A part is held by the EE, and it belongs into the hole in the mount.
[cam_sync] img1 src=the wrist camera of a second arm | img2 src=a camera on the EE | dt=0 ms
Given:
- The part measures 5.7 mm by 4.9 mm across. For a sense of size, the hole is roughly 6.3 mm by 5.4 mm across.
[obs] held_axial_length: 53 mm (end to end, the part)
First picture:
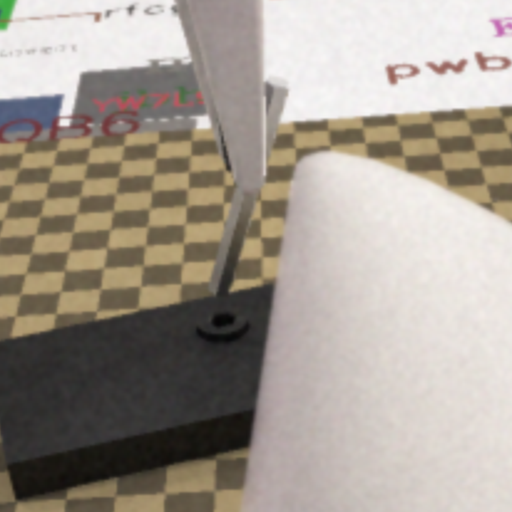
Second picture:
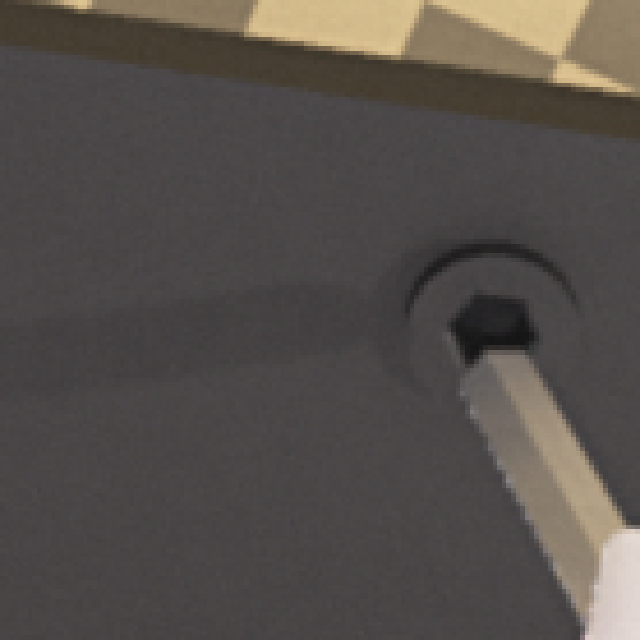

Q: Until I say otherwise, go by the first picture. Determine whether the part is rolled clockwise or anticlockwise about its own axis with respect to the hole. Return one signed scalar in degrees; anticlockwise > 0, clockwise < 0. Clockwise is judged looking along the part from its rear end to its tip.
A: -0.8
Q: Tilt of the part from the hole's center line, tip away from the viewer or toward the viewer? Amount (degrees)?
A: 3.4° away
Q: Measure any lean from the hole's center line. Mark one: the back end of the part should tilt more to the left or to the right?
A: left
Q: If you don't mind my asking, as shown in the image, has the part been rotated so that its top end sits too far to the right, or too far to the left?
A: Its top end sits 18.4° too far to the right.
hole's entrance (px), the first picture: (222, 319)
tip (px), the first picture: (218, 290)
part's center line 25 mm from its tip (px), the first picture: (245, 197)
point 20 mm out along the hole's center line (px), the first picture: (214, 244)
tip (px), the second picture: (496, 380)
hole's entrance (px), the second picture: (492, 336)
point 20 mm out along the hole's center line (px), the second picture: (502, 466)
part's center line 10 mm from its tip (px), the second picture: (543, 465)
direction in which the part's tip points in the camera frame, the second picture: [-0.34, -0.58, 0.74]
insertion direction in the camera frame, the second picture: [-0.07, -0.46, 0.88]
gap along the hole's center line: 7.7 mm
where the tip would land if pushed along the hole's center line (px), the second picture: (493, 333)
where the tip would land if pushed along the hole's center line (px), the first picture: (221, 318)
